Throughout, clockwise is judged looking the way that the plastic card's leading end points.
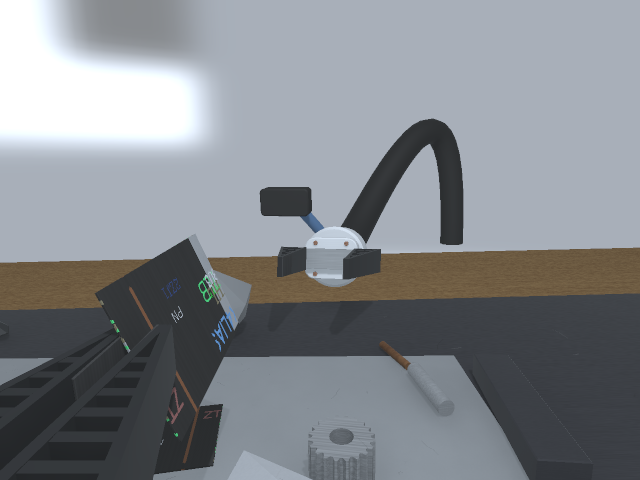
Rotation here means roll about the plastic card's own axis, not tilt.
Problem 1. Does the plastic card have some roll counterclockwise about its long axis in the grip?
Yes
